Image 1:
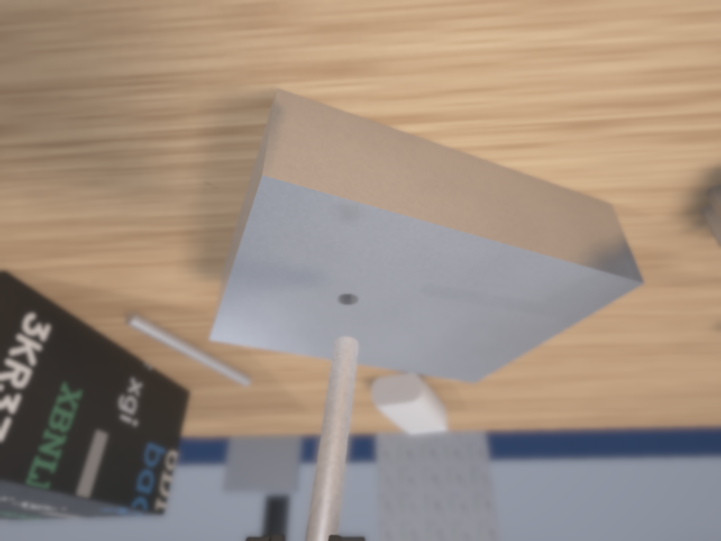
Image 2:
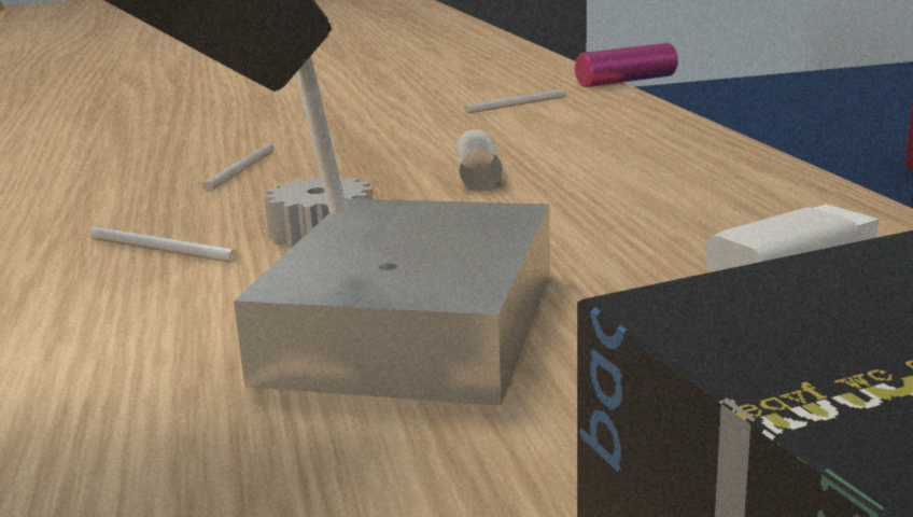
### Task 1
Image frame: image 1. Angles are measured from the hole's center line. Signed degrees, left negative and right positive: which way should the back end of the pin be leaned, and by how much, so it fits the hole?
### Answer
+5°
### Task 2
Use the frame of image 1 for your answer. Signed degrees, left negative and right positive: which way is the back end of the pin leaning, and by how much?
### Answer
-5°
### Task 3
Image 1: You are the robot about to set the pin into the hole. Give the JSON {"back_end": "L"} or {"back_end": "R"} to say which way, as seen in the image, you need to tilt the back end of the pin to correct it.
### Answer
{"back_end": "R"}
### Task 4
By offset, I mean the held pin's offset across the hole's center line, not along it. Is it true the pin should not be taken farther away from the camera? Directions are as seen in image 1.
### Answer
No
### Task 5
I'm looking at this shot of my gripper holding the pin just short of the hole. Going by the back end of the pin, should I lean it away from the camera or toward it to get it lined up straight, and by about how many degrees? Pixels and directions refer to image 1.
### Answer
Away from the camera, 8°
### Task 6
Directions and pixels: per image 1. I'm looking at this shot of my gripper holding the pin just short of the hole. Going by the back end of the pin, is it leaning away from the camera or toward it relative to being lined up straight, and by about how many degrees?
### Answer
Toward the camera, 8°
